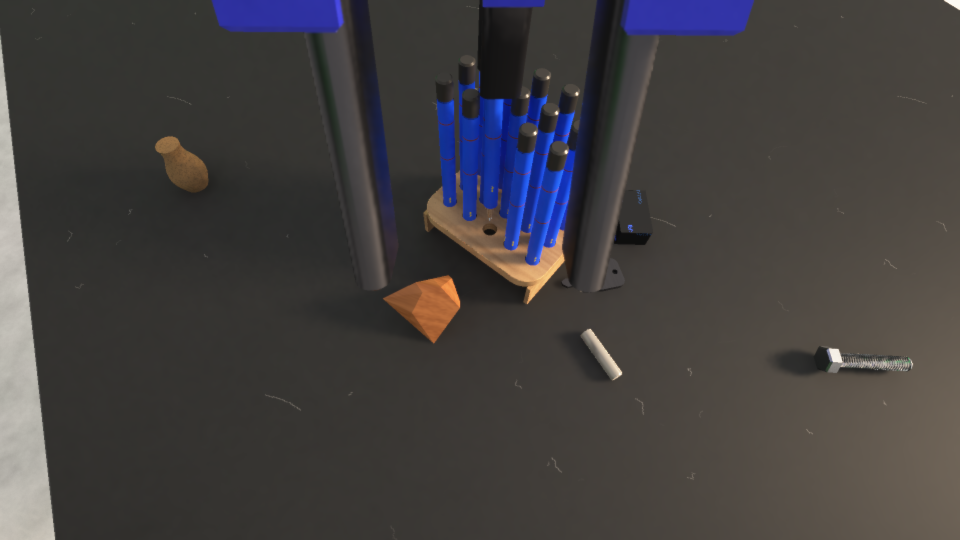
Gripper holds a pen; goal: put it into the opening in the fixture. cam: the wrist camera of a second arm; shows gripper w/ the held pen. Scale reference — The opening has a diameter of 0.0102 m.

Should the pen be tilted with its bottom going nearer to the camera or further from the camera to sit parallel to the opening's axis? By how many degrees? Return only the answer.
further, 4 deg
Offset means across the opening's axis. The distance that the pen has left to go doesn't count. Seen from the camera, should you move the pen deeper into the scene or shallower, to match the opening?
Shallower
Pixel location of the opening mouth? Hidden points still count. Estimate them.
[489, 229]
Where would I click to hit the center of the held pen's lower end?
[489, 220]
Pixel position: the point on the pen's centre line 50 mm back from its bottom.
[491, 169]
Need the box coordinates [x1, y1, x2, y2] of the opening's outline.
[482, 223, 497, 235]
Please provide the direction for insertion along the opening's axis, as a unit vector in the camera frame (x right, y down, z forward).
[-0.03, 0.48, 0.87]
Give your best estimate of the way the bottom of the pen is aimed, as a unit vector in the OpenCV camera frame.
[-0.01, 0.54, 0.84]
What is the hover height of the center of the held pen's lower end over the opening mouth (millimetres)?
2.6 mm
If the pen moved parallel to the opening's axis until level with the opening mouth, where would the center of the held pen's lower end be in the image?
[489, 222]
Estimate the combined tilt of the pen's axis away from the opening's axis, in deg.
4 deg
